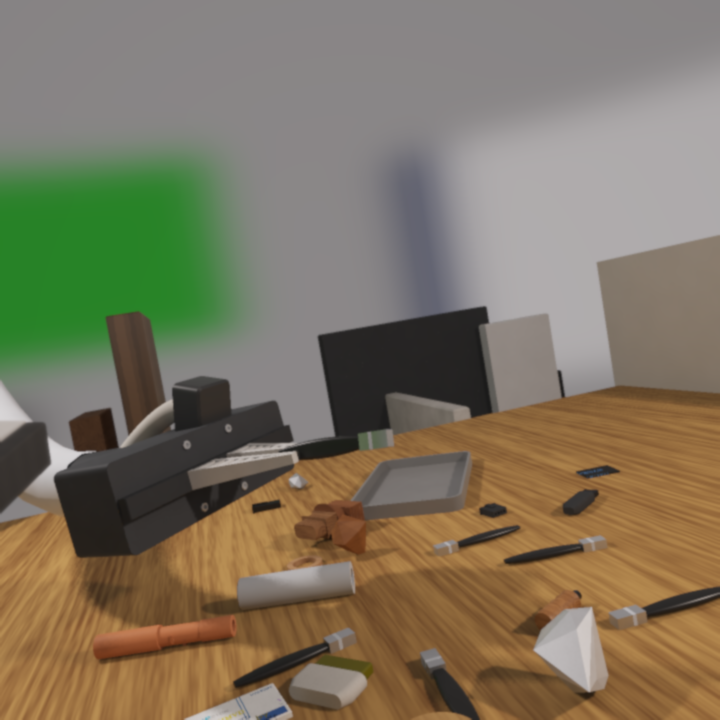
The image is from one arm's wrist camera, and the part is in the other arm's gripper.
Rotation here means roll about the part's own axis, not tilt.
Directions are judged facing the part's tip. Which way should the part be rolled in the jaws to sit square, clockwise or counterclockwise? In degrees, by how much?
16.8 degrees counterclockwise
